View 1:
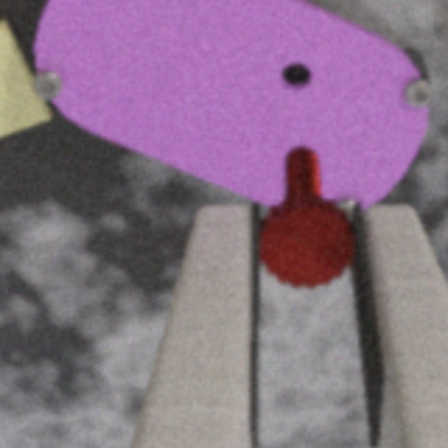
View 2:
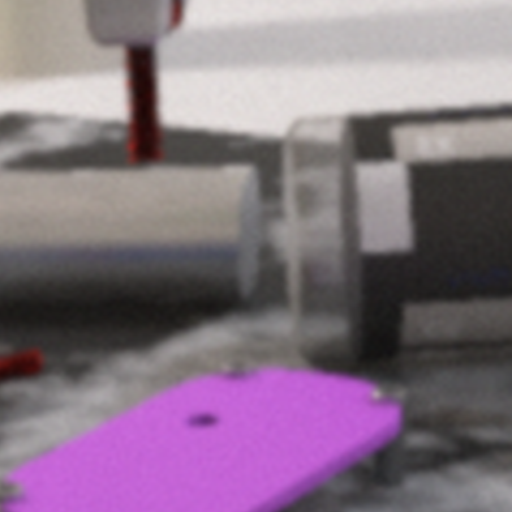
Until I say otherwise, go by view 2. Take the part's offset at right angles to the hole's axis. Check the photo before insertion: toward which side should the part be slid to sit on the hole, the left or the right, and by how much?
The right, 6.0 mm
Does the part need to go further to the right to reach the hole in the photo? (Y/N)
Y
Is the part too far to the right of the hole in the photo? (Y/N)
N
